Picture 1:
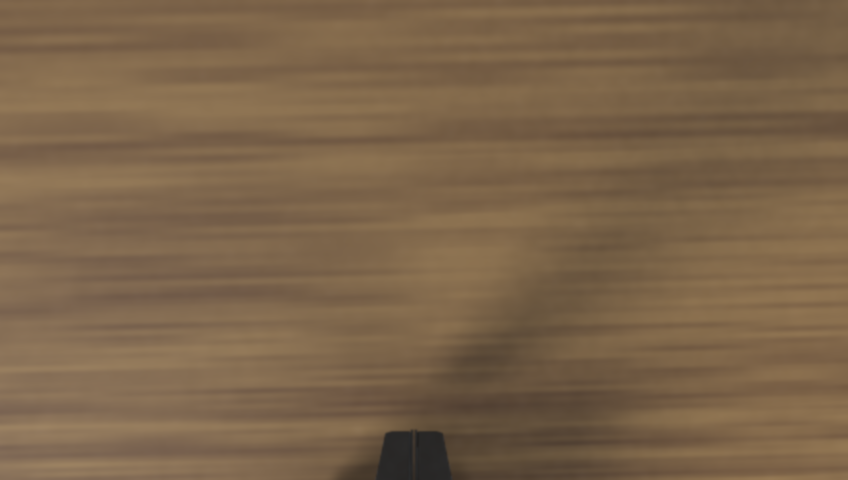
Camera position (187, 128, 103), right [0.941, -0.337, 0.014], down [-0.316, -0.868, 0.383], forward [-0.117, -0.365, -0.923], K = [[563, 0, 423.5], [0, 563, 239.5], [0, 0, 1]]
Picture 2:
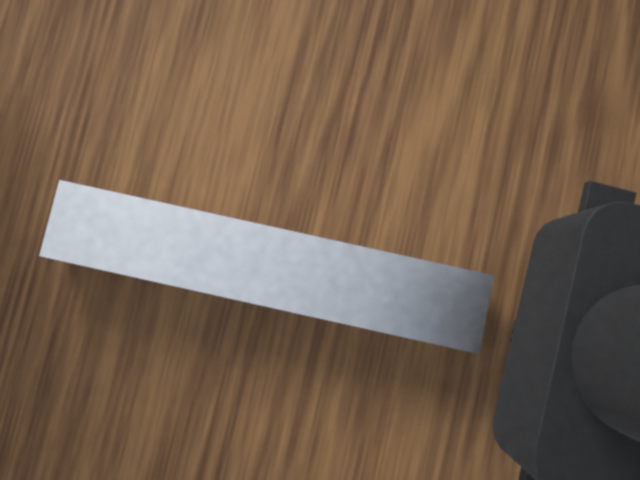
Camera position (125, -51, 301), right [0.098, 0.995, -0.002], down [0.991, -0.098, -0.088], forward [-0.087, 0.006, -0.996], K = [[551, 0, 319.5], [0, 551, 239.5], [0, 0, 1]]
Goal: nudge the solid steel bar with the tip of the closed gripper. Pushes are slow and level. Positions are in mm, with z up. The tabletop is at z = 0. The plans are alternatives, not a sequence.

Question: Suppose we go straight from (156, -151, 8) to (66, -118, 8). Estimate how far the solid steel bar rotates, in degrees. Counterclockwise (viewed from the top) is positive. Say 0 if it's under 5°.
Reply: -26

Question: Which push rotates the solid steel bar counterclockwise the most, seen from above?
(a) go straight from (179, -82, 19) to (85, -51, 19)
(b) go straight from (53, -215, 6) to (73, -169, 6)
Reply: (a)

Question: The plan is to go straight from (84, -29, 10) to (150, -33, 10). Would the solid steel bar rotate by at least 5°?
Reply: Yes.

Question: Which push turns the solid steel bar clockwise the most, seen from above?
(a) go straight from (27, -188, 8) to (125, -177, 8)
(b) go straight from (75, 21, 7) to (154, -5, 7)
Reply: (b)

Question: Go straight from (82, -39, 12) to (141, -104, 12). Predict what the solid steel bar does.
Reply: It slides, and turns clockwise by about 15° (seen from above).

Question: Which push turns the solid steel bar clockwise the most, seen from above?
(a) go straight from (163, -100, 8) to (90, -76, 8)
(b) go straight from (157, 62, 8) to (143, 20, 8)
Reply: (a)

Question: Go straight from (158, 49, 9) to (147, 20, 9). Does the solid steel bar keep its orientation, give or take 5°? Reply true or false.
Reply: true

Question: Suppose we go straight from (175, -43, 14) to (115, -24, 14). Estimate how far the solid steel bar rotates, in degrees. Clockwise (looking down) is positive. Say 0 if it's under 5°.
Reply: -18

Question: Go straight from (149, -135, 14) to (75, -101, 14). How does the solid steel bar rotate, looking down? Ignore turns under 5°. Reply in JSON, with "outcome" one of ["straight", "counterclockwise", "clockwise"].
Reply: {"outcome": "clockwise"}

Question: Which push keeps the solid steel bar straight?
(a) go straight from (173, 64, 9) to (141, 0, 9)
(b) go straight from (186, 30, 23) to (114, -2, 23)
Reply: (a)
